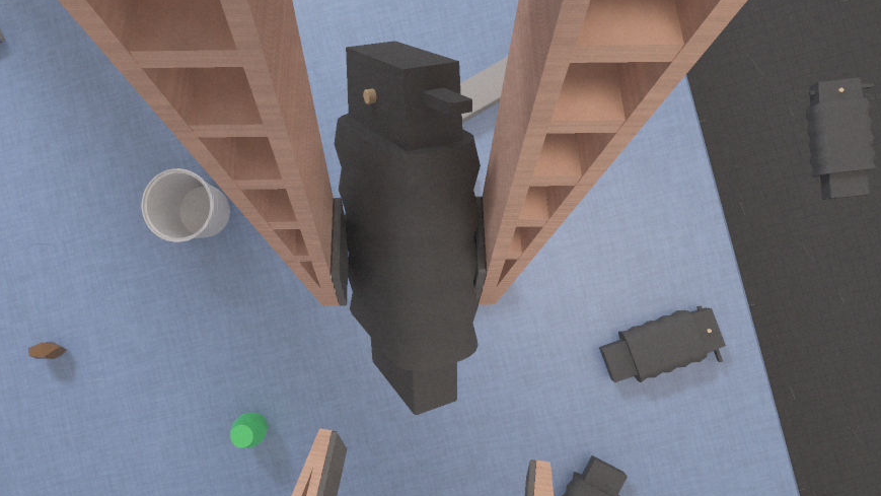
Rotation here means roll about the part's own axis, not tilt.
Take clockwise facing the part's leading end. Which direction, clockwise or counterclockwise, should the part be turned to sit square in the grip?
counterclockwise

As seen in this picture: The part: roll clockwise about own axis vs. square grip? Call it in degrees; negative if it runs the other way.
-26
